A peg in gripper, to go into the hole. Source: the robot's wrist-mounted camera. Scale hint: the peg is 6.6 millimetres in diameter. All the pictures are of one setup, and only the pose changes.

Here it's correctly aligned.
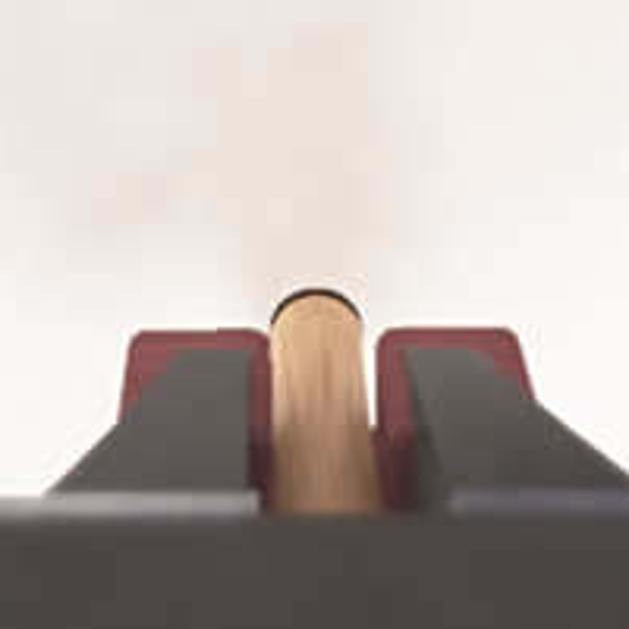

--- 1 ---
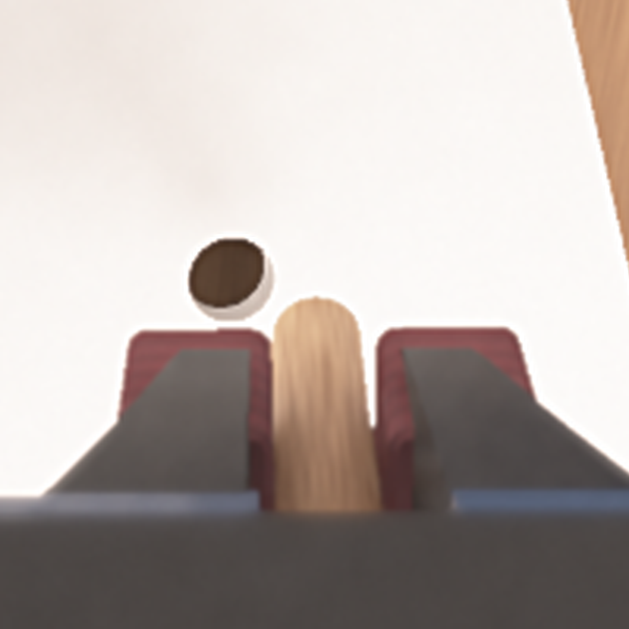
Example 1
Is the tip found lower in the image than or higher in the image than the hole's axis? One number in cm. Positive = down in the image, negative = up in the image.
0.09
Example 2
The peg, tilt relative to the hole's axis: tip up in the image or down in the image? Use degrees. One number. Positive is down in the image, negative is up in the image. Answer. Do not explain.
-6
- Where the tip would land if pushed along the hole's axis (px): (279, 288)
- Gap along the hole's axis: 1.45 cm

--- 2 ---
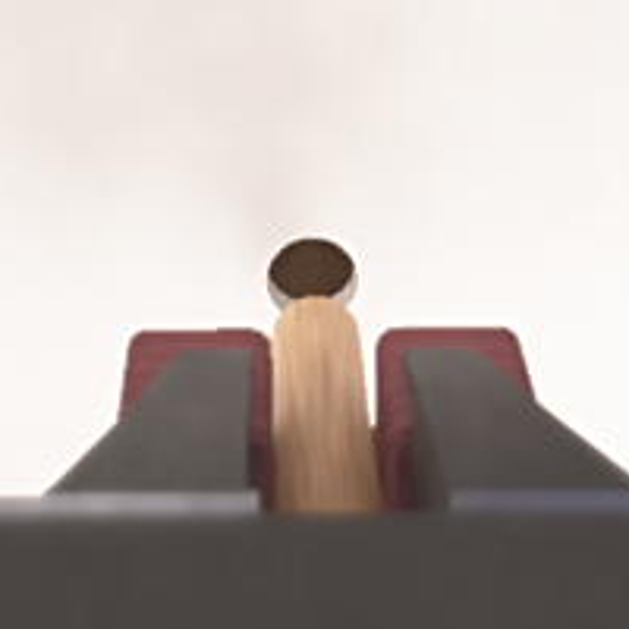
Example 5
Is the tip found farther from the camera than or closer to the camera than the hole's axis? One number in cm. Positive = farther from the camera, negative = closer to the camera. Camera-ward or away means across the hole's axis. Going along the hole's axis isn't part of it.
0.16
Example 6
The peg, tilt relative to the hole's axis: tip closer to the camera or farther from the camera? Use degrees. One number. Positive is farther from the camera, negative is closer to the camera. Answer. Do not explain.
0
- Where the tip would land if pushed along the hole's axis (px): (313, 300)
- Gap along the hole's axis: 0.78 cm
